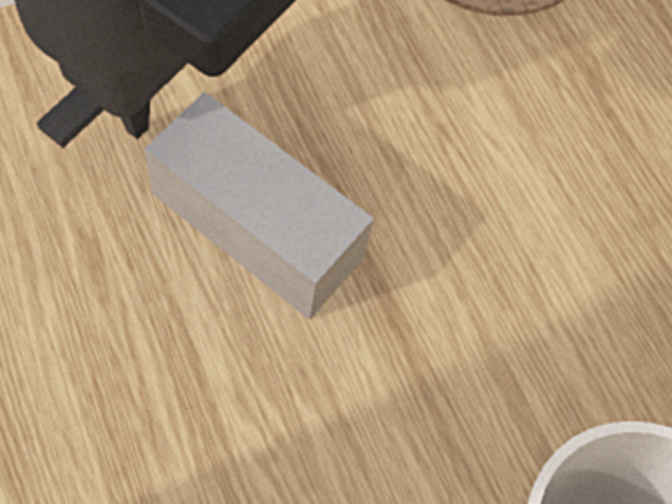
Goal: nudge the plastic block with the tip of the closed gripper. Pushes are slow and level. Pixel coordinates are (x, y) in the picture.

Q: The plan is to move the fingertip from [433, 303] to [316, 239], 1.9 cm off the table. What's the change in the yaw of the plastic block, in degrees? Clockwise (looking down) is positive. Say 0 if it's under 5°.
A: 0
